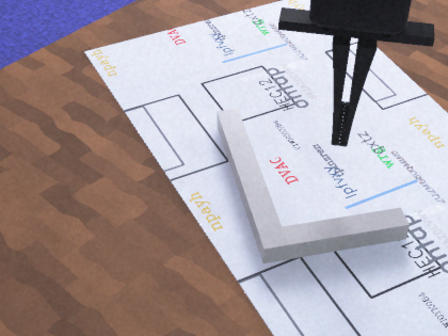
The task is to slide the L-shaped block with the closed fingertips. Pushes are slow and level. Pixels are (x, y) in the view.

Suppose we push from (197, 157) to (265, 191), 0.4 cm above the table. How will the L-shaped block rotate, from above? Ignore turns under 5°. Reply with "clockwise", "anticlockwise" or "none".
clockwise
